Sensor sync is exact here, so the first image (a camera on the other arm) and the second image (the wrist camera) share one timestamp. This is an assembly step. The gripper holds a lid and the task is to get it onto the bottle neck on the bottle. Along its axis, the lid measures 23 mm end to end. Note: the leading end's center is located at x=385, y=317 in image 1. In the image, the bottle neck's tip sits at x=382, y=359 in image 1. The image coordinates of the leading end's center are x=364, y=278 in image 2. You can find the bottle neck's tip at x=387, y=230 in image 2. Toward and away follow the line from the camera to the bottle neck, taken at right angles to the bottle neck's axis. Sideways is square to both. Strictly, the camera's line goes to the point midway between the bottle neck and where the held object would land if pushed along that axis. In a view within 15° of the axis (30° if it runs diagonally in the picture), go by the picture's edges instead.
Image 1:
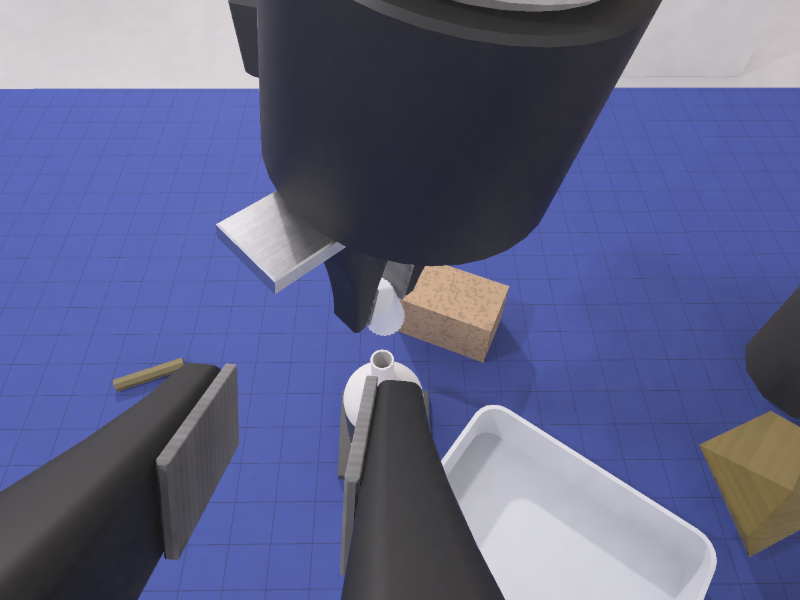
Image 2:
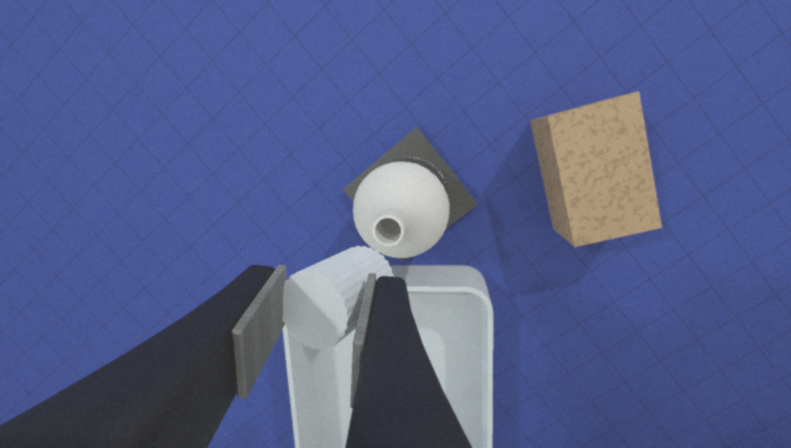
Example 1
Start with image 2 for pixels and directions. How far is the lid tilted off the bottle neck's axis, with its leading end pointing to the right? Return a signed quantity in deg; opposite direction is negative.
15

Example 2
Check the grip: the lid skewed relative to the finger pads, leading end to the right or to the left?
right

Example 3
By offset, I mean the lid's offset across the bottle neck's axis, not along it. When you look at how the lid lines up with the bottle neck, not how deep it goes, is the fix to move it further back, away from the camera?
No

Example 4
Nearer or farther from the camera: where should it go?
nearer
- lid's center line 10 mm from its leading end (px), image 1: x=380, y=308
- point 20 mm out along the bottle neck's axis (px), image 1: x=381, y=337
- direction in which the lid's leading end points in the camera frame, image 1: [0.19, 0.39, 0.90]
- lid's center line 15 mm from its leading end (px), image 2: x=332, y=298
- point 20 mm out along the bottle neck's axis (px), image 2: x=378, y=245
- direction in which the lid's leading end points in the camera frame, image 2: [0.40, -0.17, 0.90]
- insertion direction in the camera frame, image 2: [0.13, -0.20, 0.97]
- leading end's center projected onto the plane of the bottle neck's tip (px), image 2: x=386, y=239
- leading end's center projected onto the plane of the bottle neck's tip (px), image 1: x=386, y=363

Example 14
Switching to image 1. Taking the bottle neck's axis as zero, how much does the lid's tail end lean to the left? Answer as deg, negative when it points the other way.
12

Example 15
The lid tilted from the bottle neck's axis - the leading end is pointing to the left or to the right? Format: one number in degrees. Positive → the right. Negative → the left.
12
